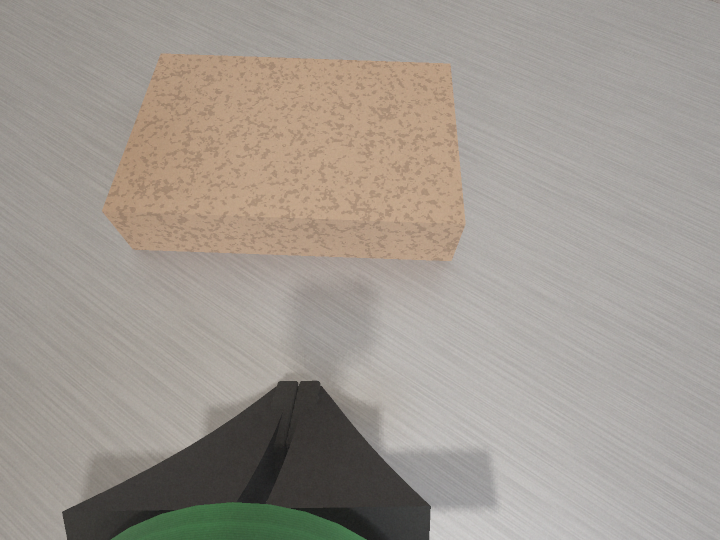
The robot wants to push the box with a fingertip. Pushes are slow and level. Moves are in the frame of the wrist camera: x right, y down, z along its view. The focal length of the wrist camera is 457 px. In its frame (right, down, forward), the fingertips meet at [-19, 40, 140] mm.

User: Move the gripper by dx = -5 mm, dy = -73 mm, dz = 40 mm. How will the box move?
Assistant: It slides along with almost no turn.

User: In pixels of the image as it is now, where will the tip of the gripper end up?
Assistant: [299, 185]

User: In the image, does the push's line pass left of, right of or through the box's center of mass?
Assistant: Through it
